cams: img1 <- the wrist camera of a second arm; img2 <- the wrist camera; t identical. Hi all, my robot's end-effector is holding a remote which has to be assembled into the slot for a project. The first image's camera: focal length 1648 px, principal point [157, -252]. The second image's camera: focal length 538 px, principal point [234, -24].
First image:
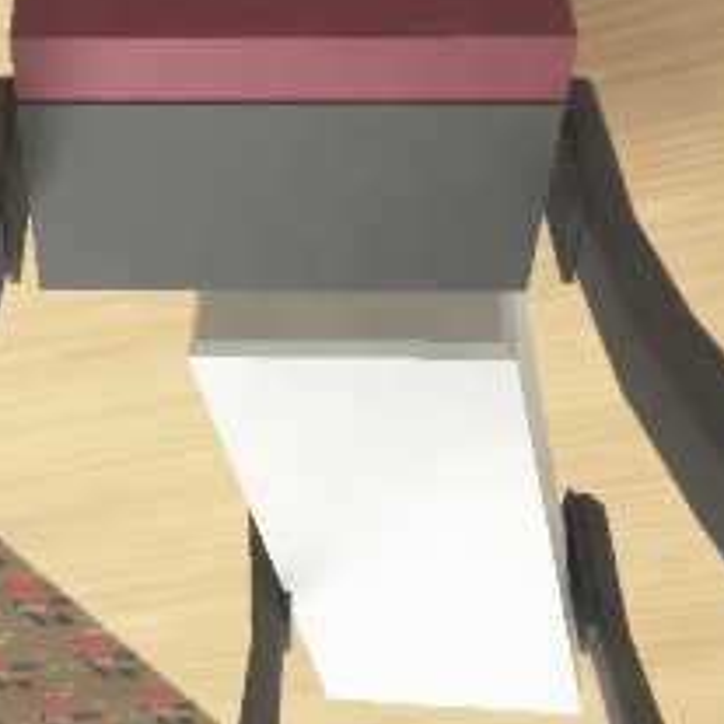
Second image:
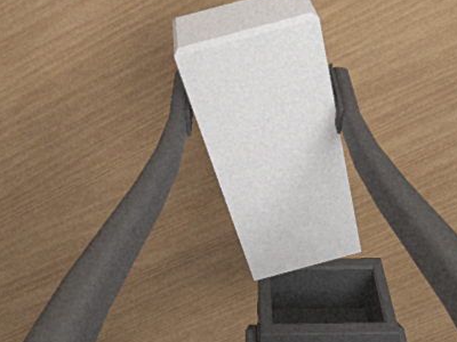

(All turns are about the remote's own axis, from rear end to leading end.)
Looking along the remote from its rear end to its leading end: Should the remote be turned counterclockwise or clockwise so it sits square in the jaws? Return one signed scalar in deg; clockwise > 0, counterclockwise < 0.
7

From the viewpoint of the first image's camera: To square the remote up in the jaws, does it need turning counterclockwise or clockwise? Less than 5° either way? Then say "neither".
counterclockwise

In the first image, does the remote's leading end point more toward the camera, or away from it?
toward

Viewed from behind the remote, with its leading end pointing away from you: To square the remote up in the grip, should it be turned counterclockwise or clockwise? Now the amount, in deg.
7° clockwise

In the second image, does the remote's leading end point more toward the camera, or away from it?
away

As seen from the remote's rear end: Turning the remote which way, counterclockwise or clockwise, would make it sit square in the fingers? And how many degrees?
7° clockwise
